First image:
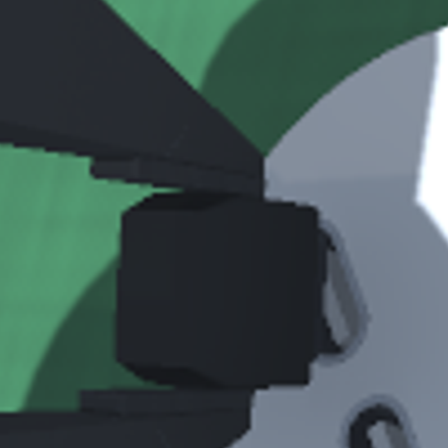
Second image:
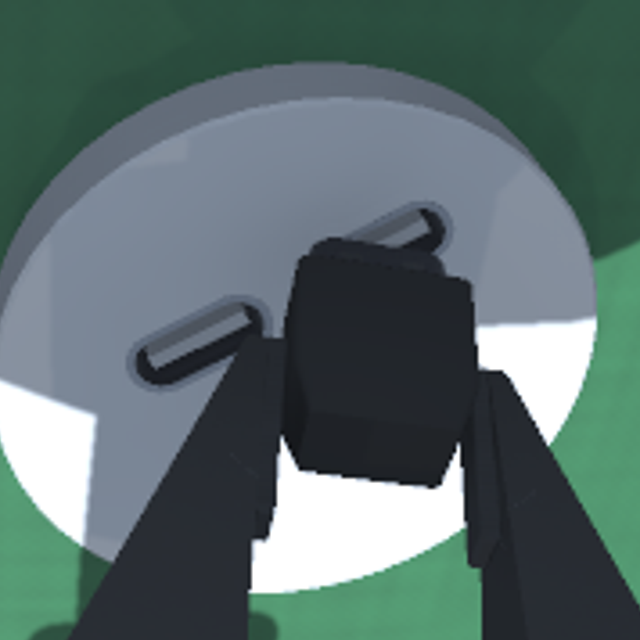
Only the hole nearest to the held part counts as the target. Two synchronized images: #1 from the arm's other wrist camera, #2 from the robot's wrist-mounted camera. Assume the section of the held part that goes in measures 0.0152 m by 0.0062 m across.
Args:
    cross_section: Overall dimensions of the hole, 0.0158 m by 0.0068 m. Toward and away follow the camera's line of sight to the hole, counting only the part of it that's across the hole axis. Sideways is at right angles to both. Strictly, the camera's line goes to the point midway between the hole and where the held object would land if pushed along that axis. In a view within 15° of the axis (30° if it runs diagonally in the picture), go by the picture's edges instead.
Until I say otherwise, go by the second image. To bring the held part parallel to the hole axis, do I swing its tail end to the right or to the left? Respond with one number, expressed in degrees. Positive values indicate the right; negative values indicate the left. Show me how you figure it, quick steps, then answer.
Tip at (376, 264)
20 mm back along its center line: (376, 395)
If it were straight, that would be at (430, 374)
The difference has a component of 57.5 px to the left
At about 10.23 px/mm, that's 57.5 / 10.23 = 5.6 mm
Its tail end leans asin(5.6 / 20) = 16° that way, so its tip points to the right
Final answer: 16
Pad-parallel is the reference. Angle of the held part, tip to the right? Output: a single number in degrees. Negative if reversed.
0
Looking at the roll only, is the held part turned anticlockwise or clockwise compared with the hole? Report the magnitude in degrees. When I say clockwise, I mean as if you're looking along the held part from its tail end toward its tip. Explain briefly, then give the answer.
Across its tip, its midline runs from (308, 253) to (443, 274)
Matched to the hole, that would run from (313, 283) to (441, 244)
So it's rolled about 34° clockwise
Final answer: Clockwise, 34°
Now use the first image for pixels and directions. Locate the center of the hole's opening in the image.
(321, 291)
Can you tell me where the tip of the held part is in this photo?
(300, 295)
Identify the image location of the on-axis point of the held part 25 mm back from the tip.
(169, 288)
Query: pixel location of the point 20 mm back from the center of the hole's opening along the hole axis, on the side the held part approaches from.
(203, 236)
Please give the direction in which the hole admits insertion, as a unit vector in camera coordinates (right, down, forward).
[0.47, 0.28, 0.84]
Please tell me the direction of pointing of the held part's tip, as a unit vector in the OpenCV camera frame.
[0.35, 0.04, 0.94]
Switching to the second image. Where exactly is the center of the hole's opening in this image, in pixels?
(380, 253)
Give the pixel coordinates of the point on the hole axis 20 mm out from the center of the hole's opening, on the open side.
(433, 359)
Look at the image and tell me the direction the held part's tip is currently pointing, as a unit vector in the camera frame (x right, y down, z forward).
[0.00, -0.50, 0.86]
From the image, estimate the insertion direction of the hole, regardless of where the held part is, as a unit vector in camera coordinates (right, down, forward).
[-0.26, -0.39, 0.88]
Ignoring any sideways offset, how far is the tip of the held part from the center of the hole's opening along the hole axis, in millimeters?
2.9 mm
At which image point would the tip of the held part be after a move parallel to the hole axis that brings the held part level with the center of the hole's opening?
(369, 250)
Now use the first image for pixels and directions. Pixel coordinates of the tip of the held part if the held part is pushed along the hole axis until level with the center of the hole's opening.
(316, 303)
